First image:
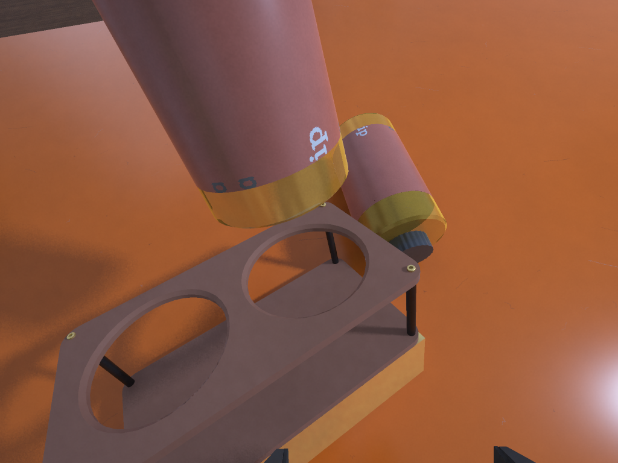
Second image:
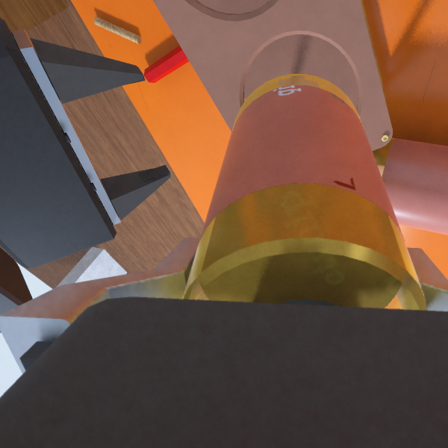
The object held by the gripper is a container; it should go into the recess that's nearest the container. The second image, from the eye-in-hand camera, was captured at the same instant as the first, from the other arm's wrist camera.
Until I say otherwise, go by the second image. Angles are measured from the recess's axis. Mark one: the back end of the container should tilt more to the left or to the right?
left

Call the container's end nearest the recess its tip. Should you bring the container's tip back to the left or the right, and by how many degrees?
The right, 3°

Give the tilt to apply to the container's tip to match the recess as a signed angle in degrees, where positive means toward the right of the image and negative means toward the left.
+3°

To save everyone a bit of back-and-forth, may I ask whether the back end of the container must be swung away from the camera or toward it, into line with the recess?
Away
